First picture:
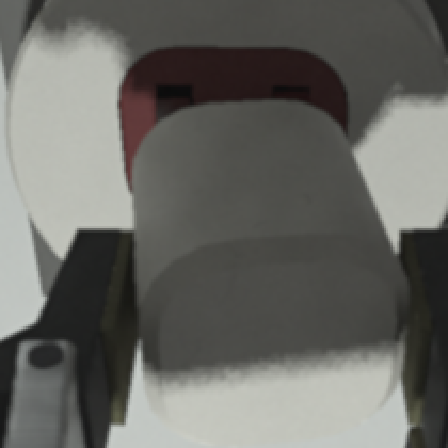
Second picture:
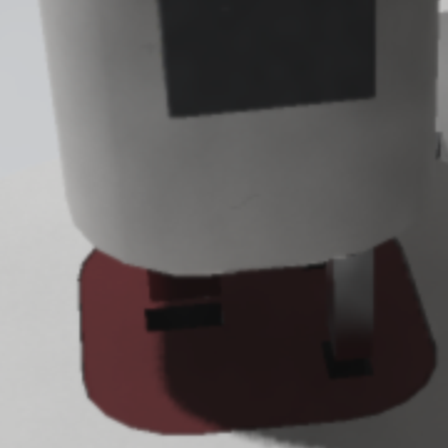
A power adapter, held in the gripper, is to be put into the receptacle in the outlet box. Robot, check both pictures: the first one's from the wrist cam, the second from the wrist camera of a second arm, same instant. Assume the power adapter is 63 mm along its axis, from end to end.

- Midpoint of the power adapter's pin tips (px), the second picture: (250, 283)
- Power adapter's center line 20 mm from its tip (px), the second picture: (243, 143)
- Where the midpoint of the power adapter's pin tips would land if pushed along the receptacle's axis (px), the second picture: (252, 310)
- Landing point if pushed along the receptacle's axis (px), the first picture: (233, 141)
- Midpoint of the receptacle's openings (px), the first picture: (233, 142)
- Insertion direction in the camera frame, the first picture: [0.03, -0.60, 0.80]
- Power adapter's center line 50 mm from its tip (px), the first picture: (266, 305)
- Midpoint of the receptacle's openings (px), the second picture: (249, 310)
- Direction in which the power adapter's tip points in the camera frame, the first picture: [-0.13, -0.60, 0.79]
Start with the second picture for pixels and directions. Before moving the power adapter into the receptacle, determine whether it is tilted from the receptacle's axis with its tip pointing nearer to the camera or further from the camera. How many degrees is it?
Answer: Further, 9 degrees
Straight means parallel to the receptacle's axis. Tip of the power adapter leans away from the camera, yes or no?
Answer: Yes
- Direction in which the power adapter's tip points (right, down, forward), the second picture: [0.08, 0.76, 0.65]
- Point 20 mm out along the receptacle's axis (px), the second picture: (240, 157)
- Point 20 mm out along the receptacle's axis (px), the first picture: (227, 194)
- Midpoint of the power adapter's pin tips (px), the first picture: (232, 149)
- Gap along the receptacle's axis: 4 mm
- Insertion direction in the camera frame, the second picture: [0.08, 0.85, 0.51]
